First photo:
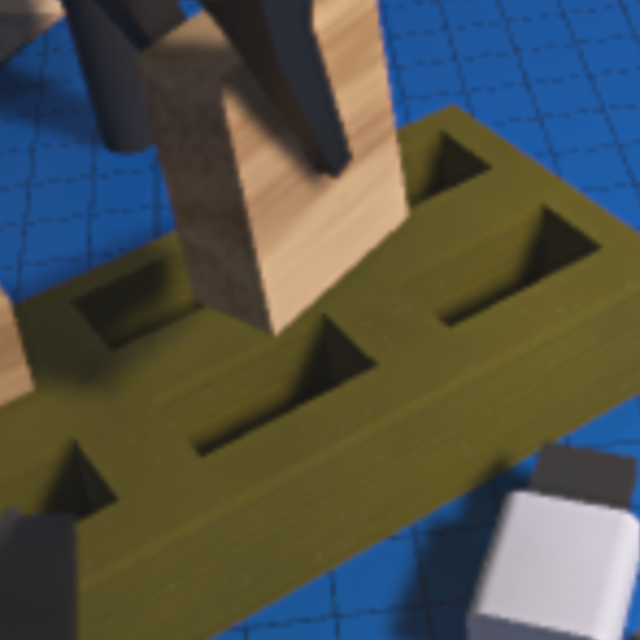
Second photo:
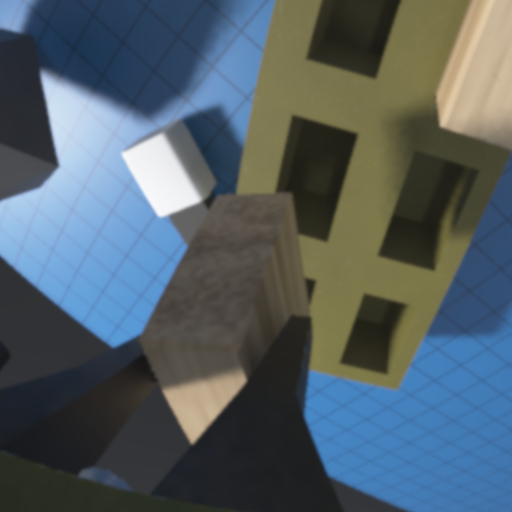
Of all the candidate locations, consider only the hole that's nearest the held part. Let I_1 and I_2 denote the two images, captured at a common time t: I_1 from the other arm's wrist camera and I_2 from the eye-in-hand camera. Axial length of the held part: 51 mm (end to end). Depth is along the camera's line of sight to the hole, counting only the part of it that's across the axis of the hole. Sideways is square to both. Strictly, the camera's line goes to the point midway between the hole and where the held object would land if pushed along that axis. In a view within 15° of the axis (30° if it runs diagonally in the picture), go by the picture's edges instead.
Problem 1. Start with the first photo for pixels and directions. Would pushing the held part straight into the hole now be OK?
No. Tilt the held part's rear end 2° right, pivoting on its leading end. Twist it 18° clockwise, as seen from its rear end. Move the held part 10.4 mm left. Then slide it straight in.

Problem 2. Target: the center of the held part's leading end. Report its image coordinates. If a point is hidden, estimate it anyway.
(303, 261)

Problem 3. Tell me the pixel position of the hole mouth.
(264, 381)

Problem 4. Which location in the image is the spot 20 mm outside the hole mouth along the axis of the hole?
(251, 300)

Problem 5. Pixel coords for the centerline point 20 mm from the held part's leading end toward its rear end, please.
(285, 170)

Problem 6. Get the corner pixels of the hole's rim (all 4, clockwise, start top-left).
(150, 397), (322, 311), (378, 365), (200, 458)

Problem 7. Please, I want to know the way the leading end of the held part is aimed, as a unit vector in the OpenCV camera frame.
[0.16, 0.82, 0.54]

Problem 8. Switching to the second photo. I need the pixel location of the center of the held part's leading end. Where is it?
(267, 256)

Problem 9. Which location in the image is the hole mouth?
(310, 182)

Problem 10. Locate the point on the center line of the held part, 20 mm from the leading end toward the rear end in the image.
(250, 307)

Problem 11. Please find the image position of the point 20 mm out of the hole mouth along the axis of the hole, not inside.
(296, 218)

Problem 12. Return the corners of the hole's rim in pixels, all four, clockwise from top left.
(292, 114), (359, 133), (327, 242), (268, 225)

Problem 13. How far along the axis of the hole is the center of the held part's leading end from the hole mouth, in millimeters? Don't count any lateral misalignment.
27.0 mm

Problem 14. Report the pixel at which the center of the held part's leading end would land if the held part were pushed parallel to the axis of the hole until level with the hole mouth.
(289, 203)

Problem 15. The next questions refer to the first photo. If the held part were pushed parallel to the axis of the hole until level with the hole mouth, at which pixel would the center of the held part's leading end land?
(319, 374)

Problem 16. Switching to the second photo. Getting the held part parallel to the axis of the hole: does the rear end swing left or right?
Left

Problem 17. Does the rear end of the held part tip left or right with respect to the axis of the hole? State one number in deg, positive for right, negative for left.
2
